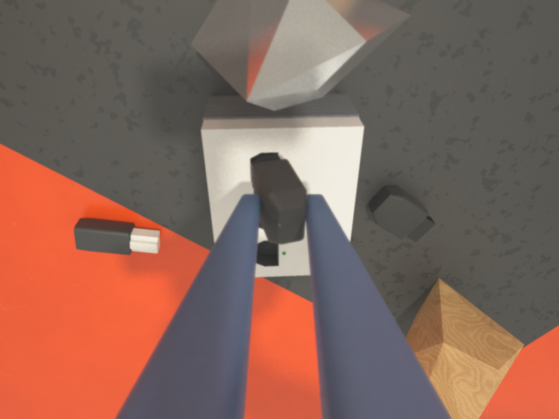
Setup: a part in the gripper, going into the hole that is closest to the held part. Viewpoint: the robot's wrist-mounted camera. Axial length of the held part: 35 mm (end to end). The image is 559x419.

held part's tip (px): (264, 172)
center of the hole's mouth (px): (264, 170)
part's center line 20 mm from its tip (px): (278, 200)
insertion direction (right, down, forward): [-0.05, -0.56, 0.83]
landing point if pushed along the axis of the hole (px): (264, 164)
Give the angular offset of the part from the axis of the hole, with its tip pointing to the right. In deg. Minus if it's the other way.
-14
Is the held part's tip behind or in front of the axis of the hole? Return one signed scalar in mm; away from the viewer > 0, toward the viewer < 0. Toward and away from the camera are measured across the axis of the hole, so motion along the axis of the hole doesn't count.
-2.9
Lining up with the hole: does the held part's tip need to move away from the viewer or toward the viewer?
away
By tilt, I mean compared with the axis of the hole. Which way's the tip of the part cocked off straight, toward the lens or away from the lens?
Toward
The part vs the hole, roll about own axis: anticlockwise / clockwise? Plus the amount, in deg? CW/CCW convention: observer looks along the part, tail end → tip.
0°
